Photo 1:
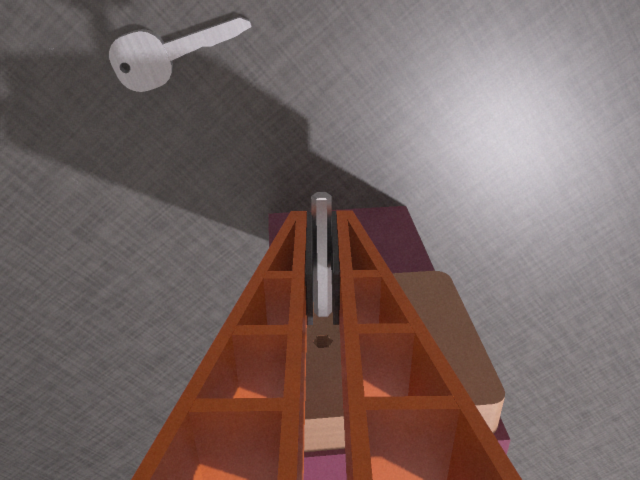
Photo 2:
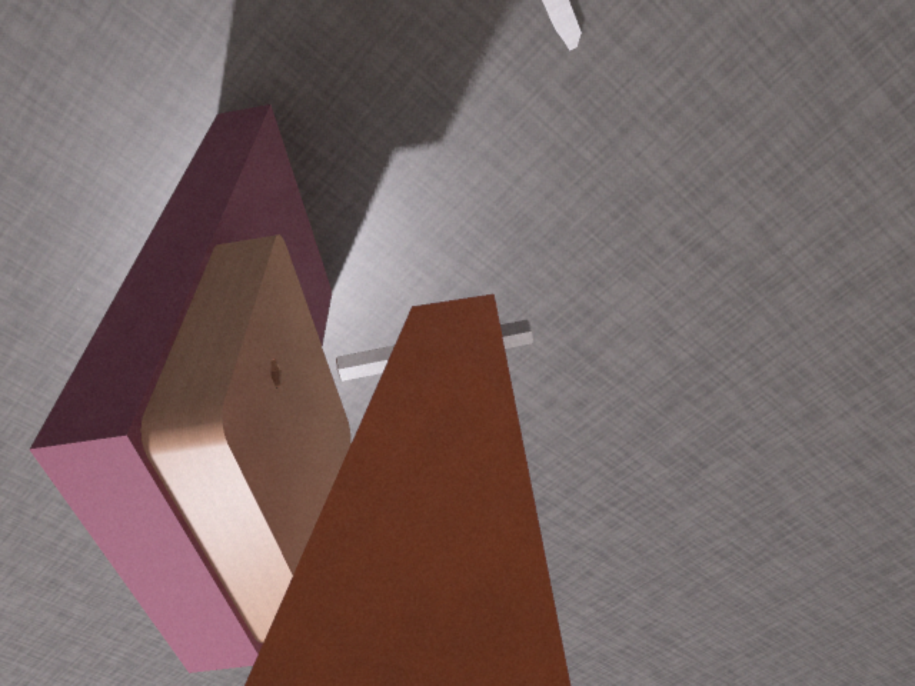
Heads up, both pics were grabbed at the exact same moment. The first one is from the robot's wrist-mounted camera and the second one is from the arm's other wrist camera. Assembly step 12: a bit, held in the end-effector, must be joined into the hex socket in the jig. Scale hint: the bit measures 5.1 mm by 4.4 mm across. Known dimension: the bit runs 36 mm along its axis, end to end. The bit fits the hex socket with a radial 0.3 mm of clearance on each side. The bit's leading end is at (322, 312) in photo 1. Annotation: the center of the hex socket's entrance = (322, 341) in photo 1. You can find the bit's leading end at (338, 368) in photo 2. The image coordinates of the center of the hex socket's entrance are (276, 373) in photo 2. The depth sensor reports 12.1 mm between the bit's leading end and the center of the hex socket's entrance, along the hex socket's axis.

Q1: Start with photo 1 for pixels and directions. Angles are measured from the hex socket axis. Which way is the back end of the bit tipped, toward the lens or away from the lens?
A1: Away from the lens

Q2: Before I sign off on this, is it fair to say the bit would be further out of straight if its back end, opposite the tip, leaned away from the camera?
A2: Yes

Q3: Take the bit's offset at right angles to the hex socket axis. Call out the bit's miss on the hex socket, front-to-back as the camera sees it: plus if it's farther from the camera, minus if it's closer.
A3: -1.4 mm

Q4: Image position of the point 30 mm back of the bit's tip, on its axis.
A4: (321, 215)

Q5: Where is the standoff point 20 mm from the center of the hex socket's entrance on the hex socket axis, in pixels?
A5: (322, 287)

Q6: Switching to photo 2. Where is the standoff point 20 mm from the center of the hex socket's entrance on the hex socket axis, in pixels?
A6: (381, 357)

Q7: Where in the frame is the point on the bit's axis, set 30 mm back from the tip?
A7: (499, 336)

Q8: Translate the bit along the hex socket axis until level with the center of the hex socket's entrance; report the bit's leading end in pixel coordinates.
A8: (275, 378)

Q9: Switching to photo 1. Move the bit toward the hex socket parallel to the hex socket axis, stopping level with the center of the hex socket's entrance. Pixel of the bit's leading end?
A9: (323, 344)
